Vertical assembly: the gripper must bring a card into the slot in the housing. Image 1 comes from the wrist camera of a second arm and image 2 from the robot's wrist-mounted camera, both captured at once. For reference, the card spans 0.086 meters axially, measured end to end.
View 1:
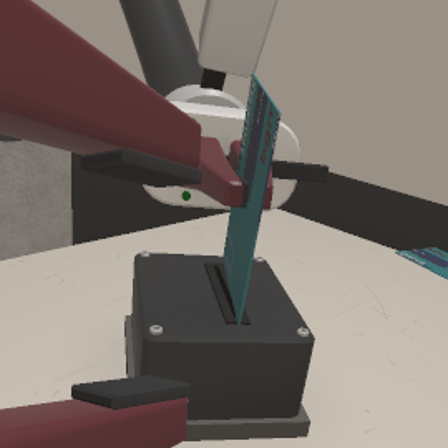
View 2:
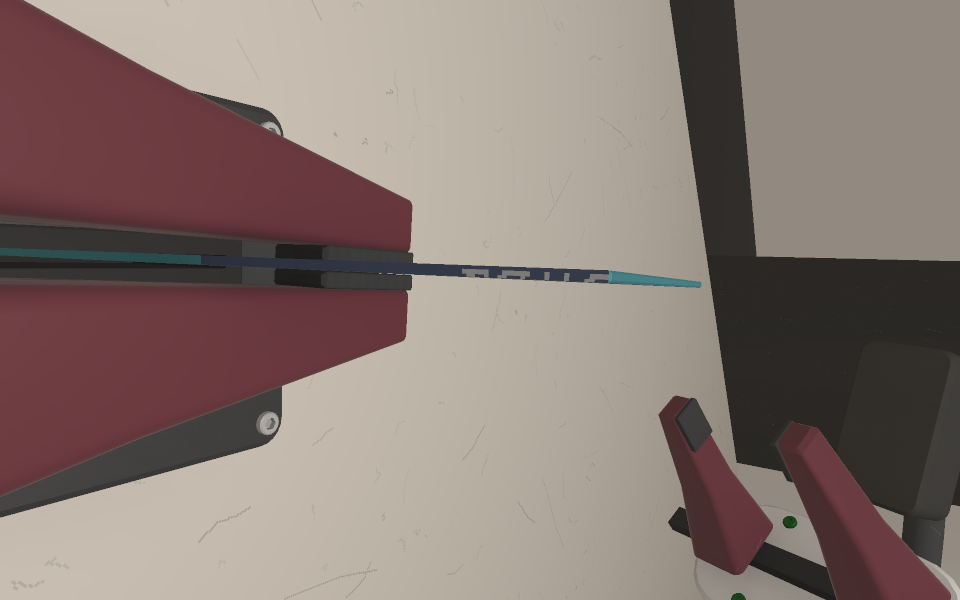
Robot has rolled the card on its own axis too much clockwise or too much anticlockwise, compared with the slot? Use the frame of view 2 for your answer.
clockwise

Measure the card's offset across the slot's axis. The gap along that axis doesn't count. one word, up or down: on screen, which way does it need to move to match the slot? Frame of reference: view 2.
down

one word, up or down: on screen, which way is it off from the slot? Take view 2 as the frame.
up

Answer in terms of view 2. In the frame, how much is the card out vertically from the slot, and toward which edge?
1 mm, toward the top edge

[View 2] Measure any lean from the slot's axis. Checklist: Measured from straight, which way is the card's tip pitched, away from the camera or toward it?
The tip is pitched 8.0° toward the camera.

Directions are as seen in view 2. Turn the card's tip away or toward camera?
away

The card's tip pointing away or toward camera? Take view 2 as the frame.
toward

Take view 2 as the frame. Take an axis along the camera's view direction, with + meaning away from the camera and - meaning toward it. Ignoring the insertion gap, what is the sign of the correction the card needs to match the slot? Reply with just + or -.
-
